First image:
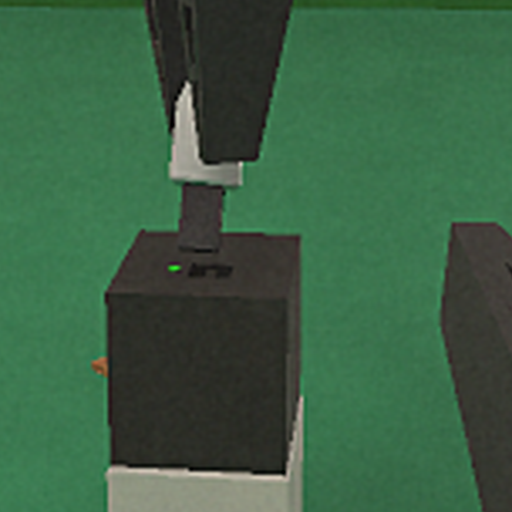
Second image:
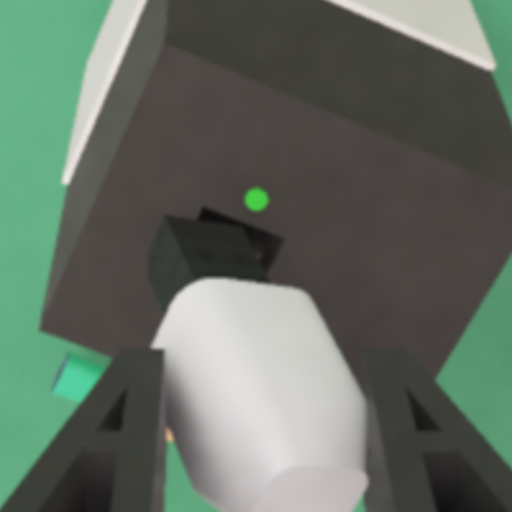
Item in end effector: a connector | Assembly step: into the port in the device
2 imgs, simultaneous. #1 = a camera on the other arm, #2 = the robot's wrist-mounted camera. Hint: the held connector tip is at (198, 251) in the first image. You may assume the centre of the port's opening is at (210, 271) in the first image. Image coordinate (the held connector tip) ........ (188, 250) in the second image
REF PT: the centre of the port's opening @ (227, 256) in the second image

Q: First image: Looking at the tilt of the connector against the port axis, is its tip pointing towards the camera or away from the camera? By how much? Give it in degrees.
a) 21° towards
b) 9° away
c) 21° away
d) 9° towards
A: a

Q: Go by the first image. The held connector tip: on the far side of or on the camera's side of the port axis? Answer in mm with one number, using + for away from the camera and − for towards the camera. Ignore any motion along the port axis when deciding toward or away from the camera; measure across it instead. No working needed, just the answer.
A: -4.5

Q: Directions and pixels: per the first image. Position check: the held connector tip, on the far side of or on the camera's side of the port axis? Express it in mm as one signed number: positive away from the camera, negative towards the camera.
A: -4.5

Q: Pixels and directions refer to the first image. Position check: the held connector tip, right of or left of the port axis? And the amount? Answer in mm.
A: left, 2.2 mm

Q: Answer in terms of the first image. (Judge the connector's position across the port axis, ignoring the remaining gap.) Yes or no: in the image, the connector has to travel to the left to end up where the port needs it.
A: No

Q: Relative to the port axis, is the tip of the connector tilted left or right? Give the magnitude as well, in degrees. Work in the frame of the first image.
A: left, 6°

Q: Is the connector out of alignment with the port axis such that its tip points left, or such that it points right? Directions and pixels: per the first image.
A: left
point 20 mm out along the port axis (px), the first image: (209, 167)
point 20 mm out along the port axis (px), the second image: (227, 365)
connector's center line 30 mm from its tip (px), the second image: (297, 481)
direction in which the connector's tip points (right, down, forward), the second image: [-0.30, -0.66, 0.69]
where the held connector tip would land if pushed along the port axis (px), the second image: (189, 224)
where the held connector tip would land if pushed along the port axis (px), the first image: (198, 279)
